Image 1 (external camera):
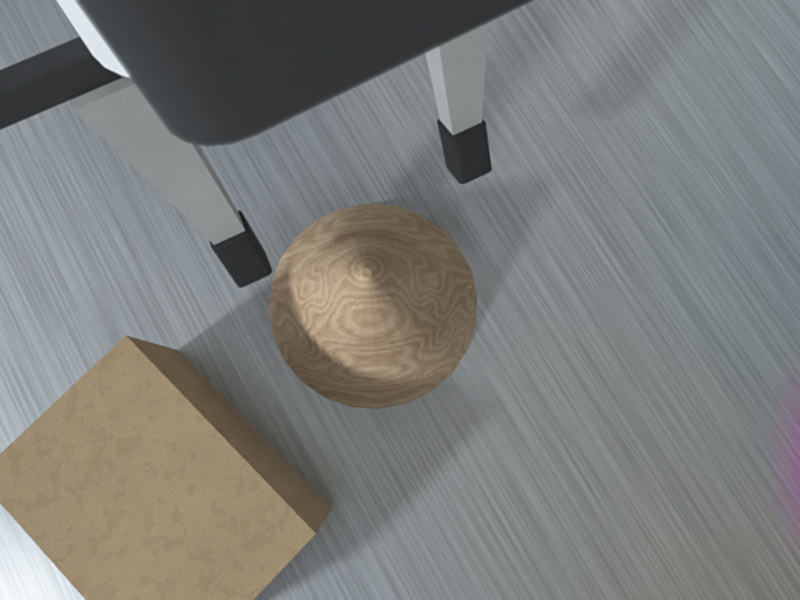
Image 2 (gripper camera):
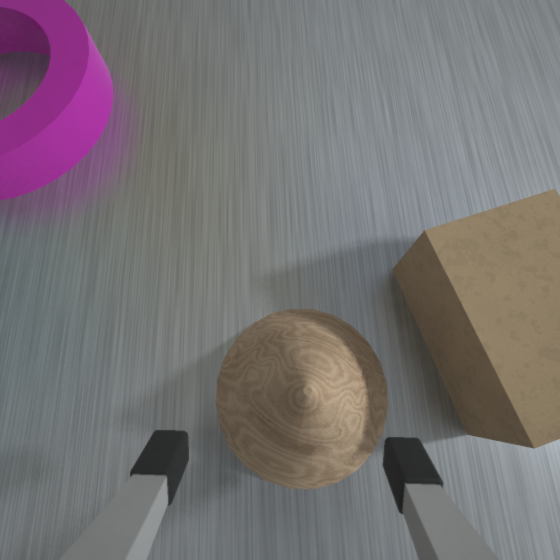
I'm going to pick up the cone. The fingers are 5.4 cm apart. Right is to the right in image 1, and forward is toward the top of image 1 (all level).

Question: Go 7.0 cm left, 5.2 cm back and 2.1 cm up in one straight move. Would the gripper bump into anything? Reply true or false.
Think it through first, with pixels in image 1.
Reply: Path of the gripper's tip: (362, 218) to (31, 418)
Height above the table: 3.6 cm to 5.7 cm
Nothing is in the way.
Answer: false
